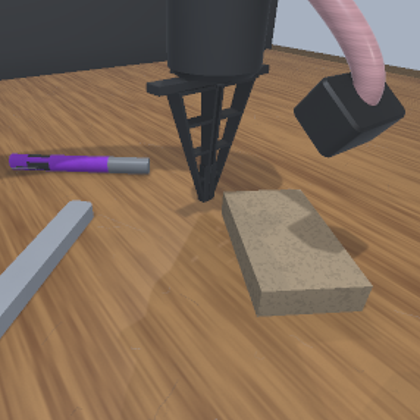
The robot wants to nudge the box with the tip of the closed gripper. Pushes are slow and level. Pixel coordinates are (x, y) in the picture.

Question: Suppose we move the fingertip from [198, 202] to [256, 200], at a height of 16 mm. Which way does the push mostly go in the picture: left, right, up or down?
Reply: right

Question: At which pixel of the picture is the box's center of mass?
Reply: [282, 242]

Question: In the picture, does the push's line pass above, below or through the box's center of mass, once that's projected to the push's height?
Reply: Above it

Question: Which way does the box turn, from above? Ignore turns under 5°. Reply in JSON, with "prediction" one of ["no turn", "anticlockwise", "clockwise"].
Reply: {"prediction": "clockwise"}
